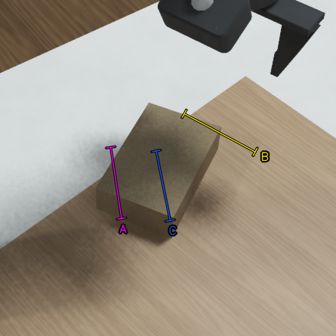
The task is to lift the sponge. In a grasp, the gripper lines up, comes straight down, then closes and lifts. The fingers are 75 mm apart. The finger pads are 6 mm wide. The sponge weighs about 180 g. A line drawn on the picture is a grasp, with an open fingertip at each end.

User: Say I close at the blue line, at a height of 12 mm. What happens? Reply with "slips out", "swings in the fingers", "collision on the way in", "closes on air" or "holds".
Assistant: collision on the way in
